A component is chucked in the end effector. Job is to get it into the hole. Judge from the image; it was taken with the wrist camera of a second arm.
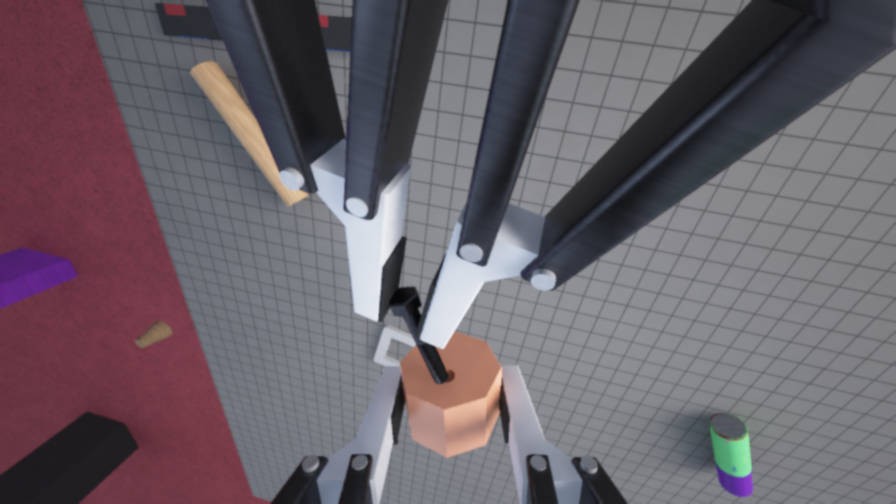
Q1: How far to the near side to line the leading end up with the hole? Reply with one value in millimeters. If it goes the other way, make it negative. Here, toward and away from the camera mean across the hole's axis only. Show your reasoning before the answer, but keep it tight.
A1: Leading end at [441, 378], hole at [446, 375]
Gap along the axis ≈ 2.1 mm
Pushed straight in, it lands at [441, 382]
Its miss has a component of 6.1 px to the near side
Scale that way ≈ 2.06 px/mm
Offset = 6.1 / 2.06 = 3.0 mm
Answer: -3.0
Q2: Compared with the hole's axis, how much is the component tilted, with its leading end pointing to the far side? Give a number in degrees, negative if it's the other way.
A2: 3
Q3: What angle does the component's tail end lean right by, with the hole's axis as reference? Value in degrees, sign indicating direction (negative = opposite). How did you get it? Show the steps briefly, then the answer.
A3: Leading end at [441, 378]
30 mm back along its center line: [414, 320]
If it were straight, that would be at [437, 313]
The difference has a component of 23.4 px left
At about 2.99 px/mm, that's 23.4 / 2.99 = 7.8 mm
Its tail end leans asin(7.8 / 30) = 15° that way, so its leading end points right
Answer: -15
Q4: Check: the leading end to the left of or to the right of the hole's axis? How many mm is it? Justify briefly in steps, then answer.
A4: Leading end at [441, 378], hole at [446, 375]
Gap along the axis ≈ 2.1 mm
Pushed straight in, it lands at [441, 382]
Its miss has a component of 5.2 px left
Scale that way ≈ 2.59 px/mm
Offset = 5.2 / 2.59 = 2.0 mm
Answer: 2.0 mm left
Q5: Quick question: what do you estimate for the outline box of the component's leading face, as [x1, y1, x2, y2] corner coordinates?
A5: [434, 371, 448, 384]
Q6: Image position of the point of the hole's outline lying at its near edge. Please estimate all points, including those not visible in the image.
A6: [447, 382]
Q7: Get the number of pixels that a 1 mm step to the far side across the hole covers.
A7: 2.0
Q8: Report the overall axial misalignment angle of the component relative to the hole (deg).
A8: 15
